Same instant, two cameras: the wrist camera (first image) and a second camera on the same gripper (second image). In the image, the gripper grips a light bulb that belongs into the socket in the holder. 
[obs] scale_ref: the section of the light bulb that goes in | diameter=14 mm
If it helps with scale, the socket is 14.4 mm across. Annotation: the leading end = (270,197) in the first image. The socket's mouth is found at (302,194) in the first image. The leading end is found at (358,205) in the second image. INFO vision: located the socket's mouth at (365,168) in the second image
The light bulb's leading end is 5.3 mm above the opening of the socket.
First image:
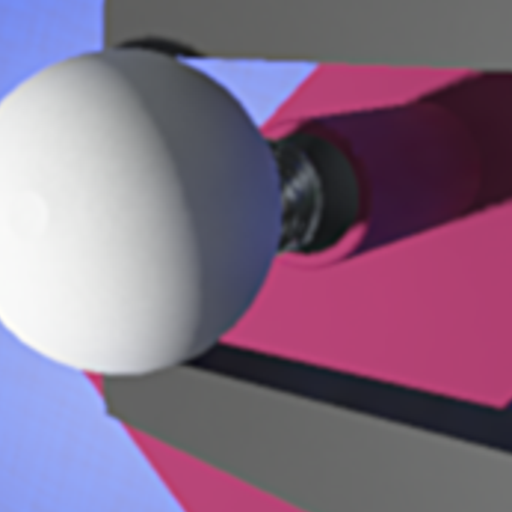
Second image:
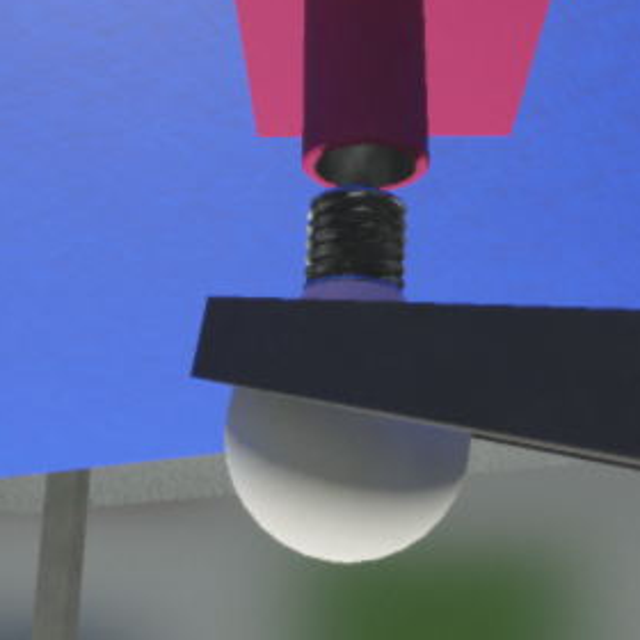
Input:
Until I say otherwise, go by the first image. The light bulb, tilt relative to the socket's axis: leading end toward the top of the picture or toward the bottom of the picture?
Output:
Down
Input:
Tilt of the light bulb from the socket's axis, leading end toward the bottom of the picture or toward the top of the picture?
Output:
Down
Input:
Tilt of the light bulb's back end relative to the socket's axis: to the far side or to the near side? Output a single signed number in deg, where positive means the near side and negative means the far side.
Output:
1
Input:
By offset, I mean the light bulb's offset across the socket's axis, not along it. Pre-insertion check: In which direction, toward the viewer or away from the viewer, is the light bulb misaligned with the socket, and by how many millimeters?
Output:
Away from the viewer, 1.3 mm
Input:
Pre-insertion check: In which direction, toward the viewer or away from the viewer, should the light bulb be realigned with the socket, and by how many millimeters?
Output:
Toward the viewer, 1.3 mm
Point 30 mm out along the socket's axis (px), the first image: (172,225)
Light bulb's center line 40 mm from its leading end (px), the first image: (75,212)
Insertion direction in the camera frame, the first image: [0.53, 0.00, 0.85]
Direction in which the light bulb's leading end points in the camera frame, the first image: [0.53, 0.07, 0.84]
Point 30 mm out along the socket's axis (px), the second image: (367,378)
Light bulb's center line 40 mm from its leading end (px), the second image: (344,496)
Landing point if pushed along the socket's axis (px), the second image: (357,170)
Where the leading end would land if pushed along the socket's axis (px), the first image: (291,192)
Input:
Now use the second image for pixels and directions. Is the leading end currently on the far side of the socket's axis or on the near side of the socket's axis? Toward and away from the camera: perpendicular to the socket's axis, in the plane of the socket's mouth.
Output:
Far side
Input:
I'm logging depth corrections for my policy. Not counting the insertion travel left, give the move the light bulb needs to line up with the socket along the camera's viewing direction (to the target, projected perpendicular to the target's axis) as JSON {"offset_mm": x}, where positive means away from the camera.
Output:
{"offset_mm": -0.9}
